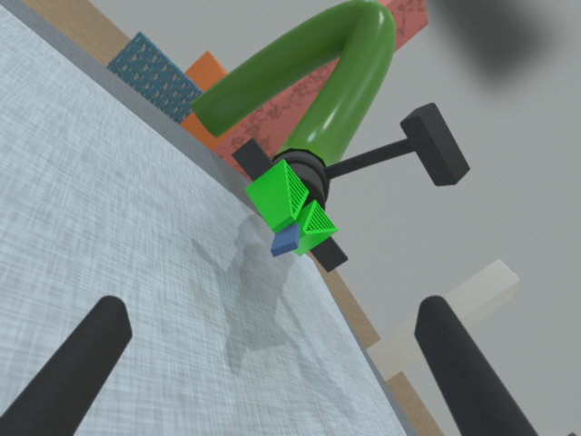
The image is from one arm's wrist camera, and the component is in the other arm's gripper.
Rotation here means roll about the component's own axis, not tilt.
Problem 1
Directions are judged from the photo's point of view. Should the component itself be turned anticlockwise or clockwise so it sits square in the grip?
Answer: Anticlockwise
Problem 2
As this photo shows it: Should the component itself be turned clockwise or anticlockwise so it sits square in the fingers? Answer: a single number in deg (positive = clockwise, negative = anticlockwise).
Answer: -15
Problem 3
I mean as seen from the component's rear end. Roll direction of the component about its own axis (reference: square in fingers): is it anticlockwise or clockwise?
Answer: Anticlockwise
